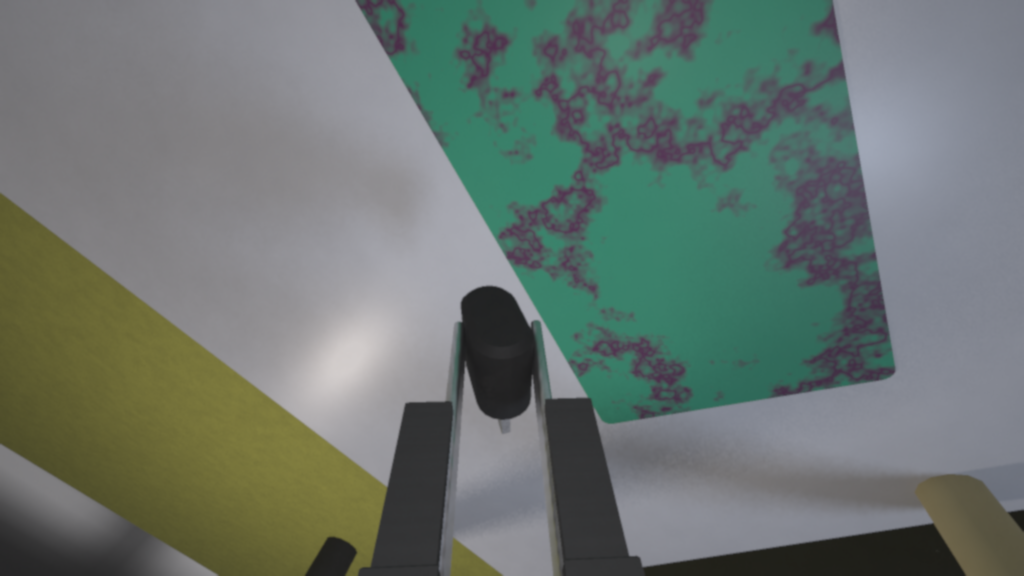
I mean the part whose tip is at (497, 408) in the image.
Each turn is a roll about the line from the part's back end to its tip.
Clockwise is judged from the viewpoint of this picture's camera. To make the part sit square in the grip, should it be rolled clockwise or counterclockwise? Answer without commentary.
Clockwise
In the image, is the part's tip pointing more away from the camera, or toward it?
Away
